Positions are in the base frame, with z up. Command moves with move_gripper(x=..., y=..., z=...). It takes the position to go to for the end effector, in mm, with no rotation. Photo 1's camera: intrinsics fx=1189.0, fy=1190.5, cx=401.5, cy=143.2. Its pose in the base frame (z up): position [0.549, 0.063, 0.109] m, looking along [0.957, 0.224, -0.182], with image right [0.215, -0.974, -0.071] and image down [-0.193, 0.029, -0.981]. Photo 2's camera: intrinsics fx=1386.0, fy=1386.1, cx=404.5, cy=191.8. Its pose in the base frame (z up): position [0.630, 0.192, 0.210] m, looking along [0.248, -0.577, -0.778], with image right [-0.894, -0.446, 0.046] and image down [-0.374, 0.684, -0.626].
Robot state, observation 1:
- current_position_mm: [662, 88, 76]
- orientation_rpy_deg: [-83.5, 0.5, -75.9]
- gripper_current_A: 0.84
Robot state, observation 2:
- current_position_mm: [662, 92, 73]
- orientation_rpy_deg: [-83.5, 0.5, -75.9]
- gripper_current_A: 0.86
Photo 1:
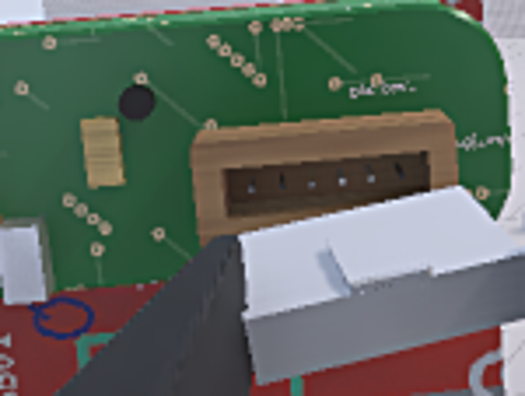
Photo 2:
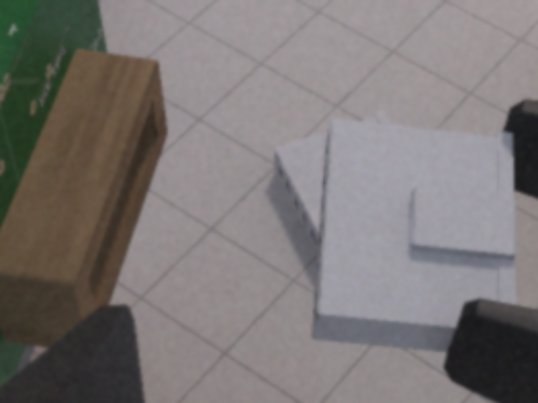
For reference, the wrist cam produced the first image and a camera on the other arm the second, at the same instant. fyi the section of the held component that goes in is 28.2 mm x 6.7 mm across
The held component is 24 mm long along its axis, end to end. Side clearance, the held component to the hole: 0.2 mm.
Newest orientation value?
[-83.5, 0.5, -75.9]

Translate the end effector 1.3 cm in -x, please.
move_gripper(x=649, y=92, z=73)

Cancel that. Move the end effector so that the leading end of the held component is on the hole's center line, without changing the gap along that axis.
move_gripper(x=661, y=94, z=74)
